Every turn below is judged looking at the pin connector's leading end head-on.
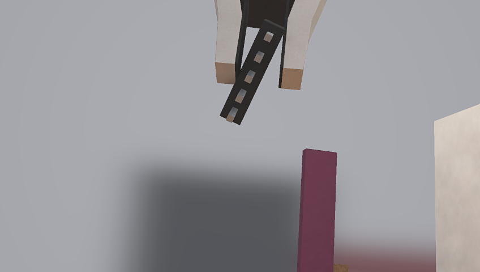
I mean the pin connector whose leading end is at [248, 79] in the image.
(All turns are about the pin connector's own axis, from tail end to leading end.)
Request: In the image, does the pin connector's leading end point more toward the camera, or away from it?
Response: toward
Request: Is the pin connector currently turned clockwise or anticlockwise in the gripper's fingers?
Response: clockwise
